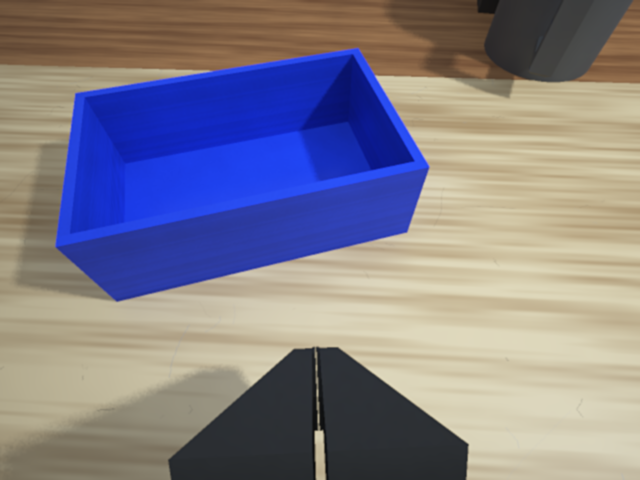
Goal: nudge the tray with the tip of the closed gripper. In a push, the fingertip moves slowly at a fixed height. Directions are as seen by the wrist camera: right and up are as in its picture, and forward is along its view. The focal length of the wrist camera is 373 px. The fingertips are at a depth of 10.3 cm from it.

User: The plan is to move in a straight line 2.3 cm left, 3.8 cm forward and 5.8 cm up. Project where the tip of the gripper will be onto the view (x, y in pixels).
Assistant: (255, 175)

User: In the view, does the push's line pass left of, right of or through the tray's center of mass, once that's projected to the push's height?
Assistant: Through it

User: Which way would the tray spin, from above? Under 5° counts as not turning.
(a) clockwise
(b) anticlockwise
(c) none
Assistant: c

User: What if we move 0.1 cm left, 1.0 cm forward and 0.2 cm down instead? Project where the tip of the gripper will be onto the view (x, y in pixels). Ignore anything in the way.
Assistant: (312, 356)

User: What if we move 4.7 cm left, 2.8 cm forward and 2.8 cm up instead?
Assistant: (184, 254)

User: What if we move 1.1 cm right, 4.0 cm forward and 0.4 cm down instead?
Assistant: (345, 336)

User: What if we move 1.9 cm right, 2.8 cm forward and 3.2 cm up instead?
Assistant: (371, 244)
